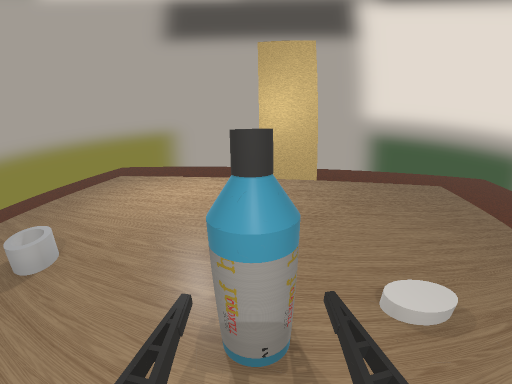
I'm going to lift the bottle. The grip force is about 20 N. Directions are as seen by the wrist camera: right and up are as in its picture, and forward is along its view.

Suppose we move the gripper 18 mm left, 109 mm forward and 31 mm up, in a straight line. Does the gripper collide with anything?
Yes.

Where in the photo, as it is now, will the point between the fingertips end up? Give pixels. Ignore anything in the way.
[237, 215]

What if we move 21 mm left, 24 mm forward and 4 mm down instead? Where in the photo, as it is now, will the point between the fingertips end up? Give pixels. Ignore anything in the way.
[221, 287]

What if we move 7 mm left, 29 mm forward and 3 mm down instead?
[245, 283]

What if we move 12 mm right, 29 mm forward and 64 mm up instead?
[278, 171]

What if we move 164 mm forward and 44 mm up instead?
[256, 198]

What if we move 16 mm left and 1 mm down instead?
[225, 301]

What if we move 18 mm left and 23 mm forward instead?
[226, 282]

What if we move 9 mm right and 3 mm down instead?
[275, 305]

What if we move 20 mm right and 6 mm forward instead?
[296, 294]
